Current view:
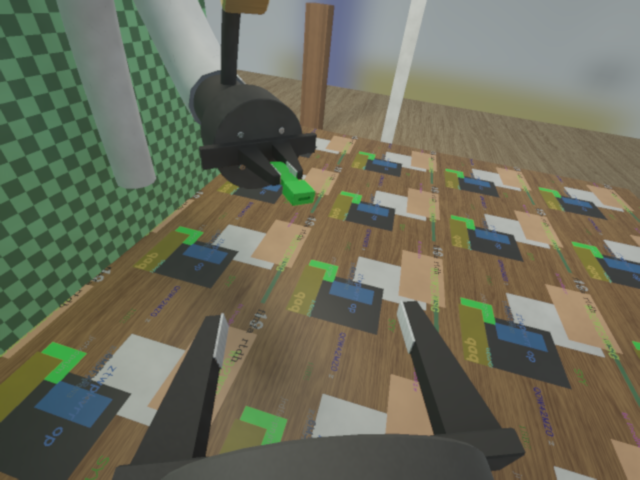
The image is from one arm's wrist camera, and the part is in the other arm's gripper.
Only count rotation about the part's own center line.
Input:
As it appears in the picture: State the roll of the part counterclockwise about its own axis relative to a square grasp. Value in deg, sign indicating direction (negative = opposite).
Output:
-6
